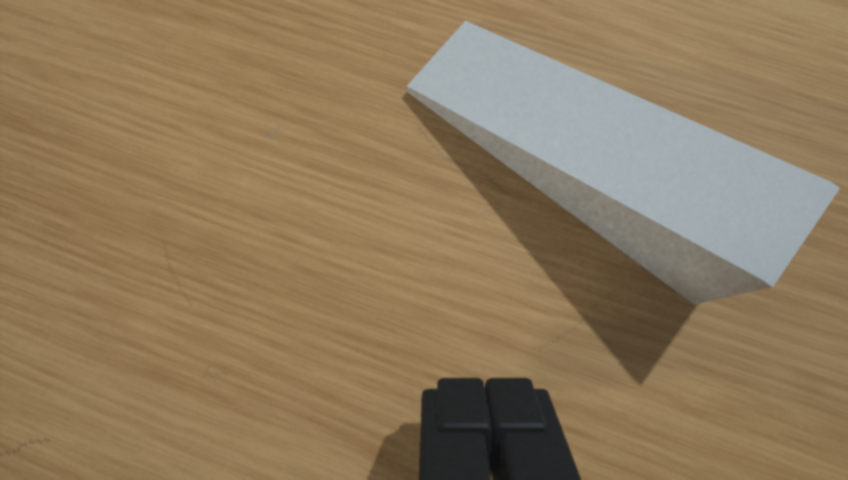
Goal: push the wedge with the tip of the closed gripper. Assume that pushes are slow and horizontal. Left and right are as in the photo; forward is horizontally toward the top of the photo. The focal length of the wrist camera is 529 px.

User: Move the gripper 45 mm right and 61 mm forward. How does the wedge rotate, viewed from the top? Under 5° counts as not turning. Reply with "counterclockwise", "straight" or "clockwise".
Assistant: counterclockwise
